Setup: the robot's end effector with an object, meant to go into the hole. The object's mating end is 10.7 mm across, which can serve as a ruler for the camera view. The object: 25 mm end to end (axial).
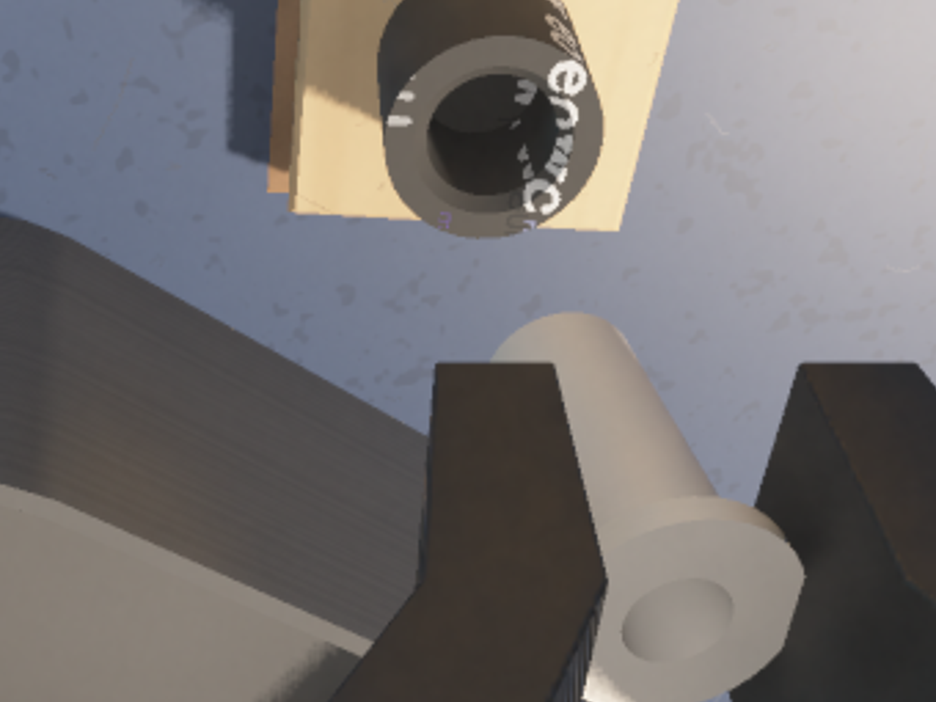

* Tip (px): (557, 379)
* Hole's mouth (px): (493, 143)
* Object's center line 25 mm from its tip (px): (676, 619)
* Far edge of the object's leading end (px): (570, 437)
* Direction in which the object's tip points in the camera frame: [-0.11, -0.62, 0.78]
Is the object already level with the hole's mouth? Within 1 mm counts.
No
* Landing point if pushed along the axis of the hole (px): (500, 128)
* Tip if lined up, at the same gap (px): (547, 395)
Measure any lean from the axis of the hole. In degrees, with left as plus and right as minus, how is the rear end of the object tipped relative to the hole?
-8°
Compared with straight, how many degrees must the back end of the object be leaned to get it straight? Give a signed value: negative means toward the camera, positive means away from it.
+2°
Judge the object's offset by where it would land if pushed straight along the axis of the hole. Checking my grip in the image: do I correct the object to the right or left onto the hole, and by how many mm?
Left, 0.9 mm
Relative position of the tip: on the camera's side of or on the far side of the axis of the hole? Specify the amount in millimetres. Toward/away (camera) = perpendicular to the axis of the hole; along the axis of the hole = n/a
Camera's side, 1.2 mm
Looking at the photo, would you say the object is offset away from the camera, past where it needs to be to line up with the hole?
No
